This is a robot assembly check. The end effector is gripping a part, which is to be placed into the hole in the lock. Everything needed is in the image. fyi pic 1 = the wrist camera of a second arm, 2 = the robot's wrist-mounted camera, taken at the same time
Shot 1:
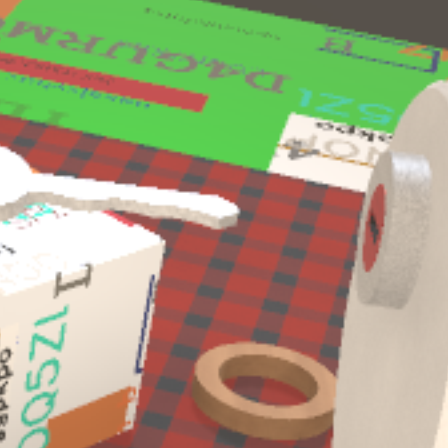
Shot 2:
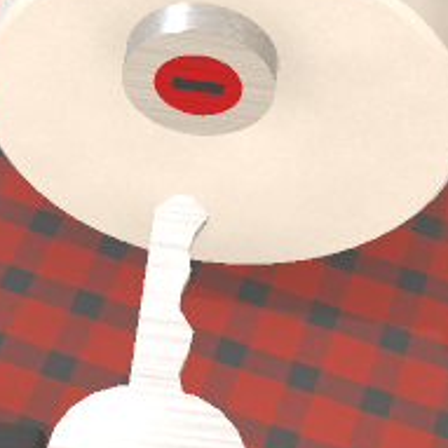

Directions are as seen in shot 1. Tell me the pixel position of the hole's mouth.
[374, 227]
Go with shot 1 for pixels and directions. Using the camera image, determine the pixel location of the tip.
[236, 215]
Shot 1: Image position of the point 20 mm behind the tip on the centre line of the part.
[107, 198]
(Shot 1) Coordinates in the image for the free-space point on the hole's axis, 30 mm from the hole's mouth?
[179, 202]
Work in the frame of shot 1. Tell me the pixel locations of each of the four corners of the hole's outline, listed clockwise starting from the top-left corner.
[372, 209], [379, 231], [375, 247], [369, 224]
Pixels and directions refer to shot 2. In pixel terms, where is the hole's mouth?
[198, 85]
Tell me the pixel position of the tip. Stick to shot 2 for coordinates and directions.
[183, 199]
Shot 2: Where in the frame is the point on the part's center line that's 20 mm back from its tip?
[167, 316]
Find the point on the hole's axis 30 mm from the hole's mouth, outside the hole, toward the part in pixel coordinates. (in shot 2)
[175, 246]
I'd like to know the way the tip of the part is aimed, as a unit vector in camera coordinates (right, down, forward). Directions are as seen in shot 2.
[0.09, -0.85, 0.53]
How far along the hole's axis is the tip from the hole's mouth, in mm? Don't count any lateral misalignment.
21 mm
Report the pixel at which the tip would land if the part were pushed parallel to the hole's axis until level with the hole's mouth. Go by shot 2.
[198, 89]
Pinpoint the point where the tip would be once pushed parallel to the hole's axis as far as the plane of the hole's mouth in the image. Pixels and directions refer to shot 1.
[373, 232]
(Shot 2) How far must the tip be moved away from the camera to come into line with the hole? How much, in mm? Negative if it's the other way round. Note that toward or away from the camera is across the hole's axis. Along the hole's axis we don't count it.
-1
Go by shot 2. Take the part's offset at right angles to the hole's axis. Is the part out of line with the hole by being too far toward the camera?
No
